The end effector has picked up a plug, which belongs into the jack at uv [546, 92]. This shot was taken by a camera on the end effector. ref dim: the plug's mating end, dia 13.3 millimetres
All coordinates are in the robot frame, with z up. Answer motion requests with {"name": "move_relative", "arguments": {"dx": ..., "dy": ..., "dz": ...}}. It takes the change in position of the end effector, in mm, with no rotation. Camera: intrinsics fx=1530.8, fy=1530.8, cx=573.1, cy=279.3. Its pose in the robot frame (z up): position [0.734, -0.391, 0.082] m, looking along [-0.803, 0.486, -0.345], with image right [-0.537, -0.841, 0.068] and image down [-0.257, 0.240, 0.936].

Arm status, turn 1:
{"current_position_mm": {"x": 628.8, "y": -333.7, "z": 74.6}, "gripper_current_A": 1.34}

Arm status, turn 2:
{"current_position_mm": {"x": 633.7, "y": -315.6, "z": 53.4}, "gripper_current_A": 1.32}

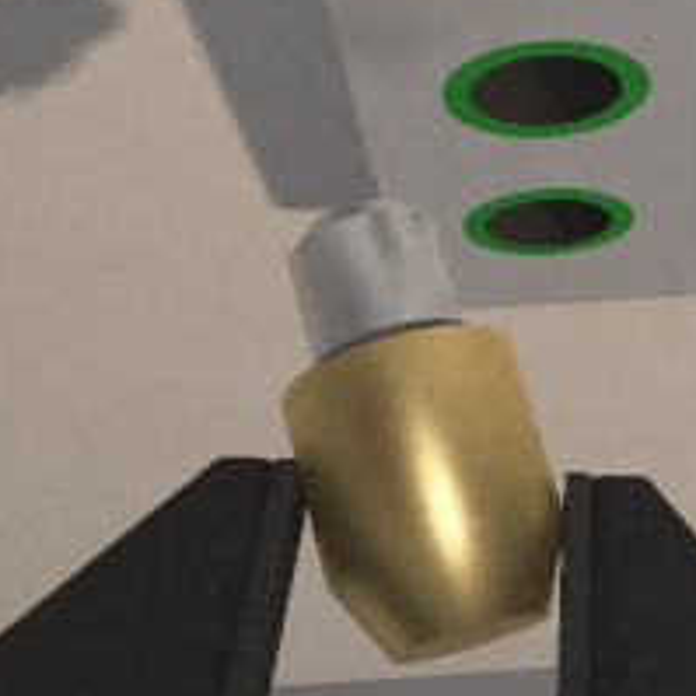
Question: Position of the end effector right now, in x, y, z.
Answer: {"x": 633.7, "y": -315.6, "z": 53.4}
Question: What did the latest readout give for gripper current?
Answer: 1.32 A
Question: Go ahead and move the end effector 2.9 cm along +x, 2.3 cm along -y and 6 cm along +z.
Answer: {"name": "move_relative", "arguments": {"dx": 29.0, "dy": -23.0, "dz": 60.0}}
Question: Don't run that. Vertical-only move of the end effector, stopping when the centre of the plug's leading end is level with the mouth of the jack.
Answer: {"name": "move_relative", "arguments": {"dx": 0.0, "dy": 0.0, "dz": -11.8}}
